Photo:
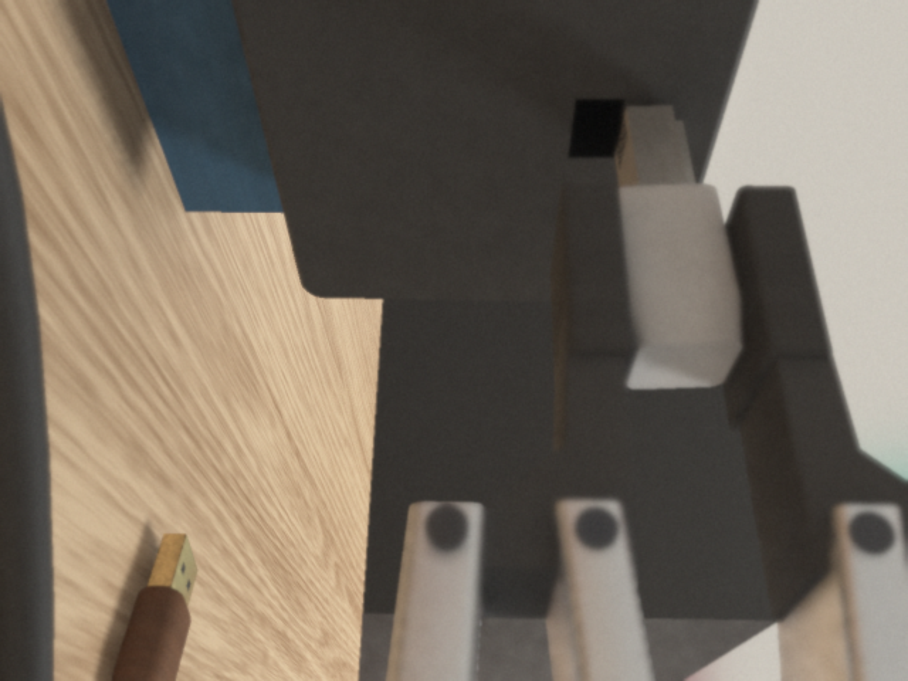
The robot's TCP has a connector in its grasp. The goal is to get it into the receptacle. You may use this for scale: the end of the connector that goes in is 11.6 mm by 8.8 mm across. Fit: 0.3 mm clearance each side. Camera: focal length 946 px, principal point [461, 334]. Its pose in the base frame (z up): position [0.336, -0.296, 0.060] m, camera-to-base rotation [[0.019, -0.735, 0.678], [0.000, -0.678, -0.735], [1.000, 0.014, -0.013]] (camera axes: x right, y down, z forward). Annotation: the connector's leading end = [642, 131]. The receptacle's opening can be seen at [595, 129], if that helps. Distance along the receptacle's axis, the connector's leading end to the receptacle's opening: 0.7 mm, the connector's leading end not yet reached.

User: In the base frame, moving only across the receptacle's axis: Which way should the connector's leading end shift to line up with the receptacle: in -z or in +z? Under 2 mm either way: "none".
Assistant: -z
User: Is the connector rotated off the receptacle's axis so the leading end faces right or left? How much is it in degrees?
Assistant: left, 2°
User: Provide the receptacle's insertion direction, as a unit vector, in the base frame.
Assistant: [0.99, 0.16, 0.00]
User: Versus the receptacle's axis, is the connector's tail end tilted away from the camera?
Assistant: yes
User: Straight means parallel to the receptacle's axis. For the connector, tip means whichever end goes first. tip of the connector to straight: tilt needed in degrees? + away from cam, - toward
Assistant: +5°
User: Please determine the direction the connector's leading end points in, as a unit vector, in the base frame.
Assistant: [0.97, 0.23, -0.06]
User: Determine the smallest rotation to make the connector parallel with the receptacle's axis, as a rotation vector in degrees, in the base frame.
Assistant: [1, -3, -4]
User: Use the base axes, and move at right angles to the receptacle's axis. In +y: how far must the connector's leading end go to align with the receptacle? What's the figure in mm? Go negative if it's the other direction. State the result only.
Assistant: 0
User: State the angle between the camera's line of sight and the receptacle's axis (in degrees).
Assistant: 45°
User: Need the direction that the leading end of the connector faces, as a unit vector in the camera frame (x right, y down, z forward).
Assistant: [-0.04, -0.87, 0.49]
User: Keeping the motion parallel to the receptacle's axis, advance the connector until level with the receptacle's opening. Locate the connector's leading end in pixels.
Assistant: [642, 128]
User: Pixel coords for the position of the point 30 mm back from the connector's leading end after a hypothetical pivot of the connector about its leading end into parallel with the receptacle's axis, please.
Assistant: [662, 295]
